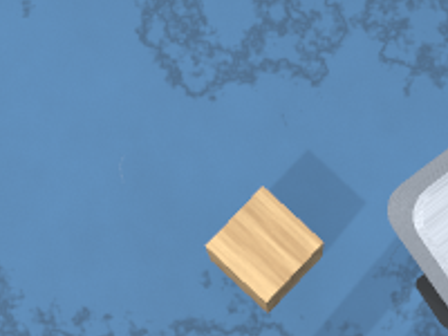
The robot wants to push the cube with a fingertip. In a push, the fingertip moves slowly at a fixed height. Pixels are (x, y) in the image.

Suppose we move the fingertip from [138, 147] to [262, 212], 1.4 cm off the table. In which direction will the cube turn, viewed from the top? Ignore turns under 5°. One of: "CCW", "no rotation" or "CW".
CW
